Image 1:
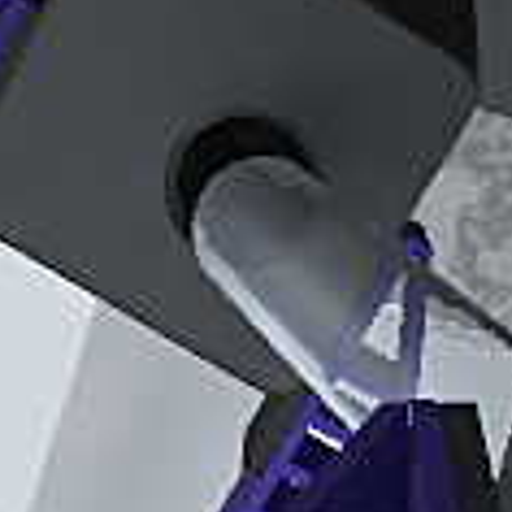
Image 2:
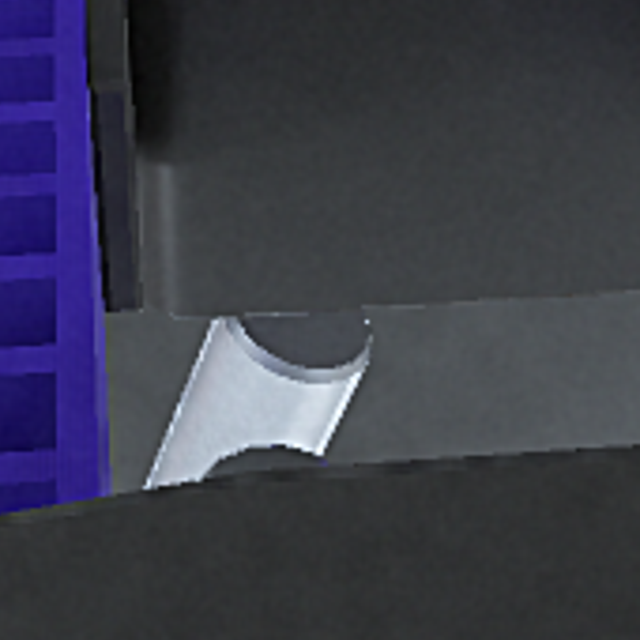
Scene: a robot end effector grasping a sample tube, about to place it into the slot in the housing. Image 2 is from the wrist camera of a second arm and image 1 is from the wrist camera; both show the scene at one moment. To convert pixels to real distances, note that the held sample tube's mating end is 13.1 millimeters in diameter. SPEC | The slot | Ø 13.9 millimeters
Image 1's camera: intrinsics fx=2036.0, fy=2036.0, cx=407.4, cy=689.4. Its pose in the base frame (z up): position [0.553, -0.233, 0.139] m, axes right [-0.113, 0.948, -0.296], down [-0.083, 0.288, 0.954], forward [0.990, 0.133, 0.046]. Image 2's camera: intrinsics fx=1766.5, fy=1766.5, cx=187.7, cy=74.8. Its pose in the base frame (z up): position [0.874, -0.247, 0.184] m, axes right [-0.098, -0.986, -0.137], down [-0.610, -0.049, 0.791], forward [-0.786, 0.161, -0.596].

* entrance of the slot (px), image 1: x=244, y=189
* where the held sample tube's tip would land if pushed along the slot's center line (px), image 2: x=301, y=174
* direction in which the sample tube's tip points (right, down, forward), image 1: [-0.33, -0.44, 0.84]
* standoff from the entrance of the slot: 14 mm
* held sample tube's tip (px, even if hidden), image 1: x=258, y=224
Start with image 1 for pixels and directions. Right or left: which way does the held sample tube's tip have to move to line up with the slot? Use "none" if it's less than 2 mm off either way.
left
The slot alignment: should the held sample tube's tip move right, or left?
left
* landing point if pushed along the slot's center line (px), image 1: x=270, y=188
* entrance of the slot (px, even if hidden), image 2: x=329, y=182
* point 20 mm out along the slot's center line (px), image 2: x=328, y=385
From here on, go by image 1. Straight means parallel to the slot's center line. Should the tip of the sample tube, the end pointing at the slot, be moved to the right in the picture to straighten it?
Yes
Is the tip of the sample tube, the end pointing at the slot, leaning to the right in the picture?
No
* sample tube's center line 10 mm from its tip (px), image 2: x=265, y=393
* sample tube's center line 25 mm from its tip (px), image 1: x=338, y=298
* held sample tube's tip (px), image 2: x=301, y=314
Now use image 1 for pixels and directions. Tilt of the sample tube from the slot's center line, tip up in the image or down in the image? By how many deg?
0.3 degrees down
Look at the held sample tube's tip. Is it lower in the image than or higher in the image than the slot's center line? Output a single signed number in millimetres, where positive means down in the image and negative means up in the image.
0
